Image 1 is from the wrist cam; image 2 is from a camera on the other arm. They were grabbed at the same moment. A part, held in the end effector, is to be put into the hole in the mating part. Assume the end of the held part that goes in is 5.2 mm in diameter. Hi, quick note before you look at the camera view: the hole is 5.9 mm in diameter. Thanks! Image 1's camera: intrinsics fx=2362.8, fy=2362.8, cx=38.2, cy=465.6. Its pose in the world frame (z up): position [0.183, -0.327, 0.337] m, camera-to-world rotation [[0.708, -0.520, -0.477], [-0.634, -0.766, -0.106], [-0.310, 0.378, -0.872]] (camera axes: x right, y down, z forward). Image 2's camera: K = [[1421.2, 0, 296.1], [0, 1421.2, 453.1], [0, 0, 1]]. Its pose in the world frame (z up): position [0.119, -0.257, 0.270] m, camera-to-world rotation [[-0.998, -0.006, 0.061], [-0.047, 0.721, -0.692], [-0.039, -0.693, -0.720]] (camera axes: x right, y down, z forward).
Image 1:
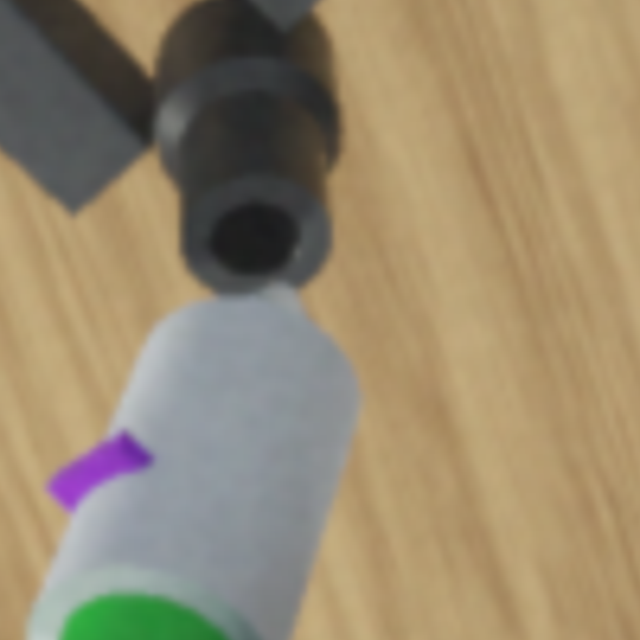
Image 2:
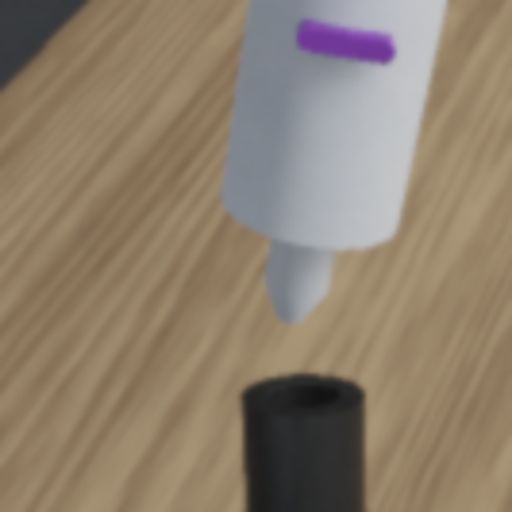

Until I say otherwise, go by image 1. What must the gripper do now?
Tilt the part's back end 15° right, pivoting on its leading end. Move the part 1 mm left. Then guide it straight in.
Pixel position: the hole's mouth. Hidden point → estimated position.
(256, 240)
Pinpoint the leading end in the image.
(281, 298)
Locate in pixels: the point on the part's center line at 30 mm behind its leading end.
(167, 614)
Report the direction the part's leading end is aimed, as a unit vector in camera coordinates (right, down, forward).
[0.28, -0.63, 0.72]
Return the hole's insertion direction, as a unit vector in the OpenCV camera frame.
[0.03, -0.65, 0.76]
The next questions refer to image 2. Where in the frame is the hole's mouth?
(303, 394)
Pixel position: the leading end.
(290, 316)
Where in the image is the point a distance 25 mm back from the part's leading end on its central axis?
(345, 11)
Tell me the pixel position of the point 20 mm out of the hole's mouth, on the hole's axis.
(299, 150)
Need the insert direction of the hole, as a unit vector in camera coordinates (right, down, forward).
[0.02, 0.92, 0.38]
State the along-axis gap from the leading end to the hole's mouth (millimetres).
6 mm
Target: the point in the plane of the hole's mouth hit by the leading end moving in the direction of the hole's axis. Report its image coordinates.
(291, 390)
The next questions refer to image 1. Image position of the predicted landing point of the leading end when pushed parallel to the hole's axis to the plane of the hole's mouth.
(277, 241)
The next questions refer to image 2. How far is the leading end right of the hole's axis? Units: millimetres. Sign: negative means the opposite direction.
-1
